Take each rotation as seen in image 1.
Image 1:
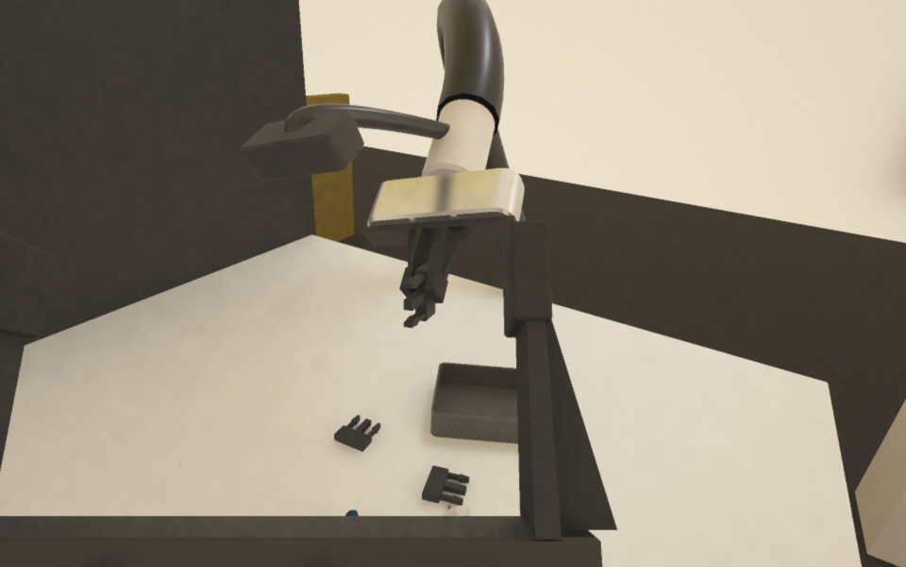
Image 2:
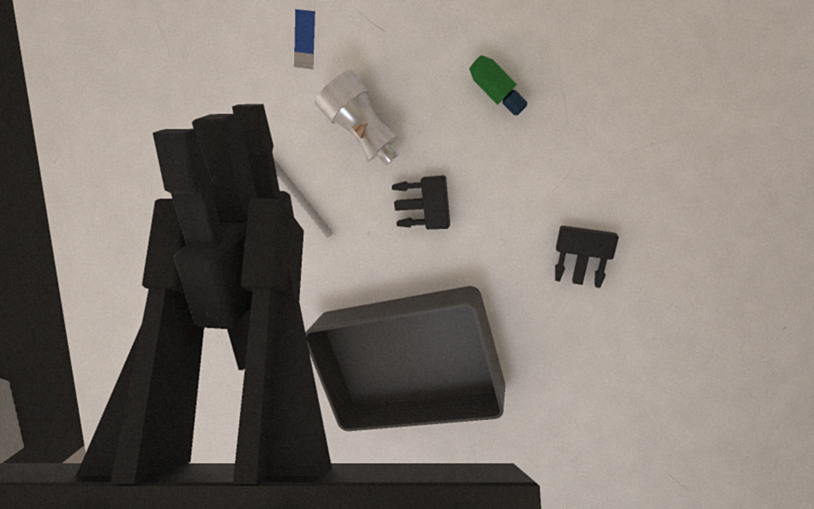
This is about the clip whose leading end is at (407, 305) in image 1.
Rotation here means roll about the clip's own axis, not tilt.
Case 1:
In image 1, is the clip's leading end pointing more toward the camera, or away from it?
toward
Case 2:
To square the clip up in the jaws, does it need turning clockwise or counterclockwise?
counterclockwise
